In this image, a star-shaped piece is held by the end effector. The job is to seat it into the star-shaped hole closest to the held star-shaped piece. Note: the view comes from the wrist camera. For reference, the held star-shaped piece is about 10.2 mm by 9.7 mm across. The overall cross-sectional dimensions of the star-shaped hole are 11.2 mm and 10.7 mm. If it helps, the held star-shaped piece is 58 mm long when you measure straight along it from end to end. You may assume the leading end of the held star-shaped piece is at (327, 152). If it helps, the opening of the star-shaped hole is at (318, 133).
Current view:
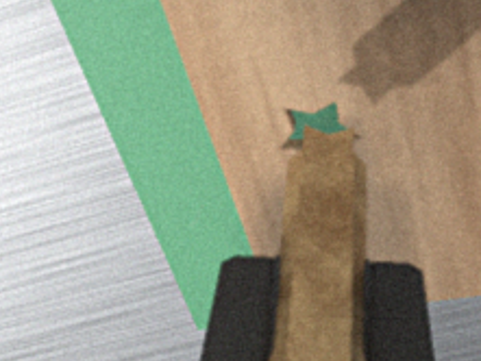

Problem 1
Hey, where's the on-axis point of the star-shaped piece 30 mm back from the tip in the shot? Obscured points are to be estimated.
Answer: (319, 335)
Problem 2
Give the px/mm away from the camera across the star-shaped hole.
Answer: 5.6
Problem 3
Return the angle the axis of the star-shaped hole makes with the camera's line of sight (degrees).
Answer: 39°
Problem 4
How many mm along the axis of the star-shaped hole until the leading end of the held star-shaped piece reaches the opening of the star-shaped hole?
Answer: 8.2 mm
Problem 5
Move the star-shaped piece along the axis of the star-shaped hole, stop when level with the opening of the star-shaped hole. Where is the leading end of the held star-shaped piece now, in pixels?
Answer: (329, 113)
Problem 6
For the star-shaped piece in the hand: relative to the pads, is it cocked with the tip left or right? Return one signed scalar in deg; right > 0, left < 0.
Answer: 0
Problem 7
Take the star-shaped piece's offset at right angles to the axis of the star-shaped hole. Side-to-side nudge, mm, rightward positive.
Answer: -1.4 mm
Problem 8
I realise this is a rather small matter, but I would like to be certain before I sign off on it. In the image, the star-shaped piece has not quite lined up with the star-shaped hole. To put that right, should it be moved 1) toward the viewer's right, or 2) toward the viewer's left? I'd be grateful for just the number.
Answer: 2
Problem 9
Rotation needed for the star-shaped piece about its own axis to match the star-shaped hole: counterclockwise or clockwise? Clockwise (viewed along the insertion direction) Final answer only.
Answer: Counterclockwise
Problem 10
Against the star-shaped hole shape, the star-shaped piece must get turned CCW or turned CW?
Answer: CCW
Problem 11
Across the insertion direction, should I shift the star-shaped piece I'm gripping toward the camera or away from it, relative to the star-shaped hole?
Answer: I should shift it away from the camera.
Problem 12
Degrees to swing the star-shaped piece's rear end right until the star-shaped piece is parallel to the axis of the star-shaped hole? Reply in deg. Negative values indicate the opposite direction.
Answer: 0
